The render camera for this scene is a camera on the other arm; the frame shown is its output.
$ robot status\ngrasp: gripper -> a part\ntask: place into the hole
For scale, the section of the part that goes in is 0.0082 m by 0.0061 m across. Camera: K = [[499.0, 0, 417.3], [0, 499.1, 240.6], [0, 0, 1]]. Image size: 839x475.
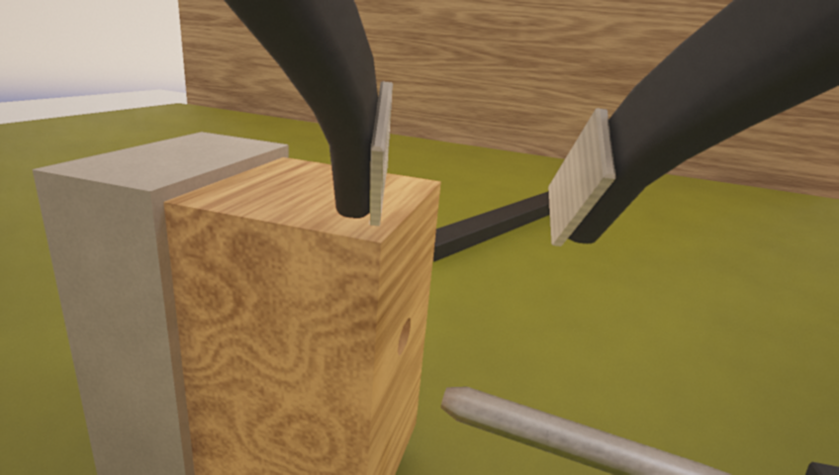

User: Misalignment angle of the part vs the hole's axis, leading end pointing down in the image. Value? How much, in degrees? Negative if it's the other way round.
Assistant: -4
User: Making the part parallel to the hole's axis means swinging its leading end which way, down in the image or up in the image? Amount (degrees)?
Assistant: Down, 4°
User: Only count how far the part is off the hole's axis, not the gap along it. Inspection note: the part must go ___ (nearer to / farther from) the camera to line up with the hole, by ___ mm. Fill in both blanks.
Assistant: Nearer to, 3.4 mm
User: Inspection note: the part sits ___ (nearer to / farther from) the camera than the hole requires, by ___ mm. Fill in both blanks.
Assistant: Farther from, 3.4 mm
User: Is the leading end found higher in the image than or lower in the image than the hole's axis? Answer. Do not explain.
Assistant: Lower
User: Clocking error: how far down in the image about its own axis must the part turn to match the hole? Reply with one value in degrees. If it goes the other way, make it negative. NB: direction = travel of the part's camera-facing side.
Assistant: 4
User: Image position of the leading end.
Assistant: (443, 397)
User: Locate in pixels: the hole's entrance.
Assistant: (404, 336)
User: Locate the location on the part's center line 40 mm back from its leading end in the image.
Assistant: (635, 461)
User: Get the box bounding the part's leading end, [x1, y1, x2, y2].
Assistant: [440, 387, 446, 407]
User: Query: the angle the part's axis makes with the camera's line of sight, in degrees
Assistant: 88°
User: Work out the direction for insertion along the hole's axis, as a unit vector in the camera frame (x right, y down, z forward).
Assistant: [-0.96, -0.18, 0.22]
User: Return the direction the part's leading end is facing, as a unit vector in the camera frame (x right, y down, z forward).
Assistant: [-0.95, -0.26, 0.18]
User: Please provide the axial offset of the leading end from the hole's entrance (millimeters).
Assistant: 10.7 mm
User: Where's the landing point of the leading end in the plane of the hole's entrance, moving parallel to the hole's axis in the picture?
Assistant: (396, 385)
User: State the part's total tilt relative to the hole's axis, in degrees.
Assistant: 6°
